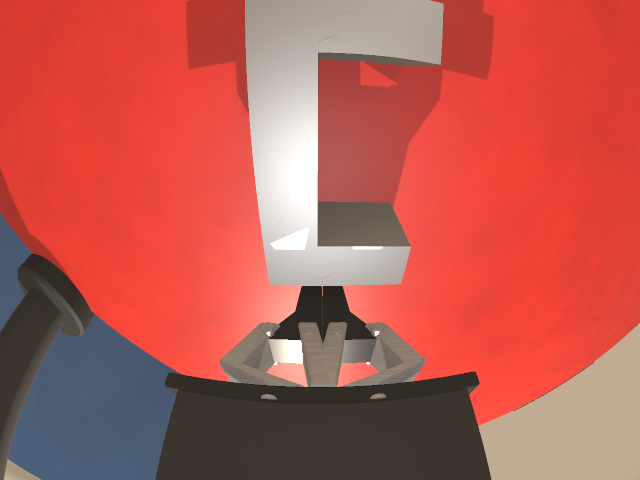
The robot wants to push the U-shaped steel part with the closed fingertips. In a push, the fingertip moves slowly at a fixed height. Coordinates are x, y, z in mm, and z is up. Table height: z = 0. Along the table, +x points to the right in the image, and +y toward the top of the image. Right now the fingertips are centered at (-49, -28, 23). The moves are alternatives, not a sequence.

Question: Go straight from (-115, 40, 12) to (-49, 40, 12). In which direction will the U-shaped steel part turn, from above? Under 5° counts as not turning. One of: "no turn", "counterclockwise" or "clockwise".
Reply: no turn

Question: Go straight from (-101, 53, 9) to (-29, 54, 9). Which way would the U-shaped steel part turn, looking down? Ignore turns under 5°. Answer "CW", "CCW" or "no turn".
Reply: CW

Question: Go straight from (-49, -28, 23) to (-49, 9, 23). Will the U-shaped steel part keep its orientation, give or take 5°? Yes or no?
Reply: Yes

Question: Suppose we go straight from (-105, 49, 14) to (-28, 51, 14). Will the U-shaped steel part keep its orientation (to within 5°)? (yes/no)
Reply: no

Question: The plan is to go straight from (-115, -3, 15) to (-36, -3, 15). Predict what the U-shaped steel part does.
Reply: It slides, and turns counterclockwise by about 40° (seen from above).

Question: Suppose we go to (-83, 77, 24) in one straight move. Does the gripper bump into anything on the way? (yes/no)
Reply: yes

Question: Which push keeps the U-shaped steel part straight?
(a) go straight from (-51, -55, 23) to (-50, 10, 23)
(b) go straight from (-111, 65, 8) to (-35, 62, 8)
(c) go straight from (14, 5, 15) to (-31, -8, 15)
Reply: (a)

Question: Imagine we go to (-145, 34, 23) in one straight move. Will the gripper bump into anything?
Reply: Yes
